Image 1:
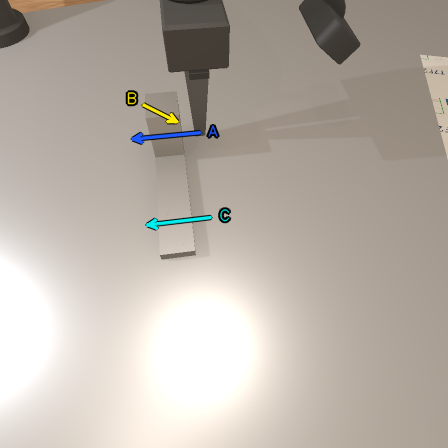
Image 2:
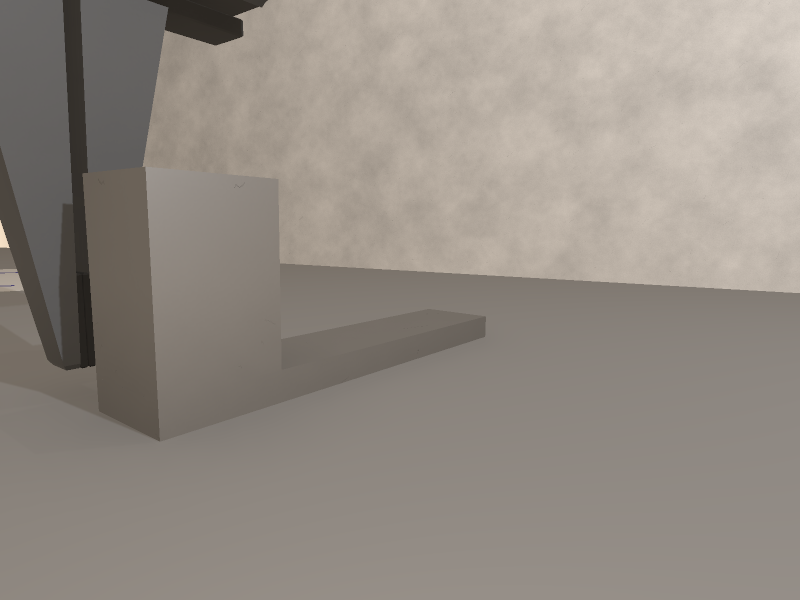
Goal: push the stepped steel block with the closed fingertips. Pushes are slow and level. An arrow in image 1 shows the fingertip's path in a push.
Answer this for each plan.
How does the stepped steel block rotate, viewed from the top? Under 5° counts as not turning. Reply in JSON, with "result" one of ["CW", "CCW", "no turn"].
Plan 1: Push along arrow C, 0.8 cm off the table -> {"result": "CW"}
